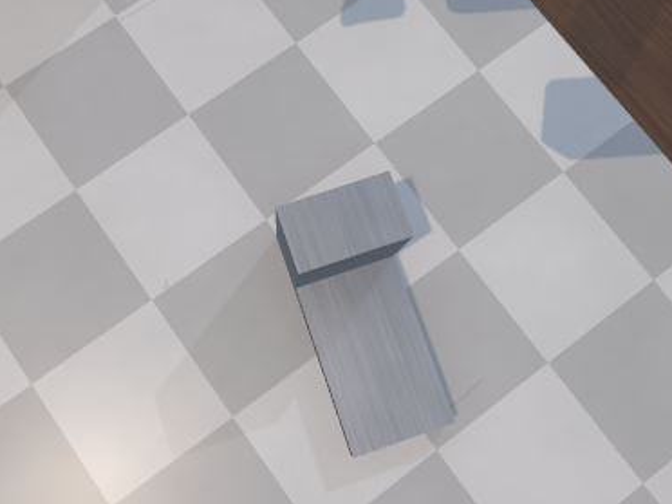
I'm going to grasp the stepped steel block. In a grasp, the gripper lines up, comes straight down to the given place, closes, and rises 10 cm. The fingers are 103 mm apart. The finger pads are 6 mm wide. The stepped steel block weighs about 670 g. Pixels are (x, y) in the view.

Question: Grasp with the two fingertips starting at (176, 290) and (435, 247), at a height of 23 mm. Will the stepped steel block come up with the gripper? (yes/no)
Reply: yes
